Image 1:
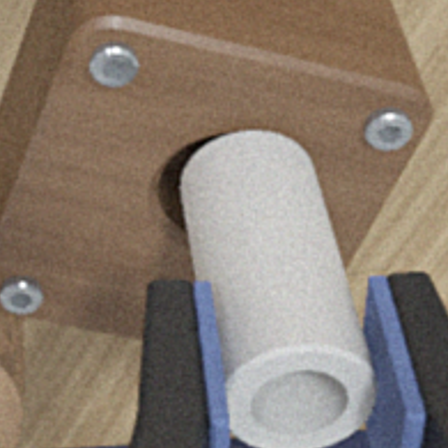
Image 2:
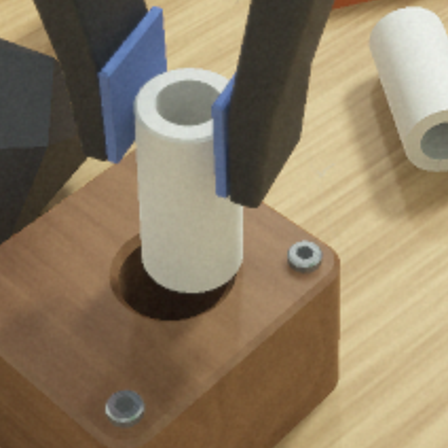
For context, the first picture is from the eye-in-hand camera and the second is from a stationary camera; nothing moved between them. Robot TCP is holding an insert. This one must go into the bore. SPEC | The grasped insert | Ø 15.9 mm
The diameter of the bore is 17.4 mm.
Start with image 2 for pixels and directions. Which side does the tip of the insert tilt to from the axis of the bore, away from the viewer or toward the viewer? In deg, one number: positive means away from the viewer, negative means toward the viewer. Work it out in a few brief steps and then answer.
Tip at (192, 253)
30 mm back along its center line: (188, 111)
If it were straight, that would be at (182, 109)
The difference has a component of 2.2 px toward the viewer
At about 4.65 px/mm, that's 2.2 / 4.65 = 0.5 mm
Its rear end leans asin(0.5 / 30) = 1° that way, so its tip points away from the viewer
=> 1
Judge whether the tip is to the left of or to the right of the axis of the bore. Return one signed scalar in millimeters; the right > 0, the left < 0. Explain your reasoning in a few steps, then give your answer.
Tip at (192, 253), bore at (173, 271)
Gap along the axis ≈ 1.5 mm
Pushed straight in, it lands at (193, 259)
Its miss has a component of 20.9 px to the right
Scale that way ≈ 6.37 px/mm
Offset = 20.9 / 6.37 = 3.3 mm
=> 3.3
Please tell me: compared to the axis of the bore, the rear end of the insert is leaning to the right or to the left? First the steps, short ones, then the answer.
Tip at (192, 253)
30 mm back along its center line: (188, 111)
If it were straight, that would be at (182, 109)
The difference has a component of 6.1 px to the right
At about 6.88 px/mm, that's 6.1 / 6.88 = 0.9 mm
Its rear end leans asin(0.9 / 30) = 2° that way, so its tip points to the left
=> Right
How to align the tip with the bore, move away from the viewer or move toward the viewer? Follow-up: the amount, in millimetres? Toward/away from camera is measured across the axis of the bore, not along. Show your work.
Image 2: tip at (192, 253), bore at (173, 271)
Image 1: tip at (247, 182), bore at (229, 195)
Let g be the gap along the axis, d the offset away from image 2's camera, and s the offset to the right in image 2
s ≈ 3.3 mm
In image 2 it looks 2.5 mm out along the axis: 0.67 g + 0.74 d - 0.01 s = 2.5
In image 1 it looks -1.2 mm out along the axis: 0.69 g - 0.67 d - 0.26 s = -1.2
Solving: g = 1.5 mm, d = 2.1 mm
=> 2.1 mm toward
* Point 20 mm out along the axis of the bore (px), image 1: (251, 324)
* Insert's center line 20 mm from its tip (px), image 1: (277, 311)
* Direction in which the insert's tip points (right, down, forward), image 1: [-0.03, -0.53, 0.85]
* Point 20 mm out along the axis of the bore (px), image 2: (165, 178)
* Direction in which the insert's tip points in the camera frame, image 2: [0.00, 0.81, 0.59]
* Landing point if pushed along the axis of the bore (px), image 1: (245, 174)
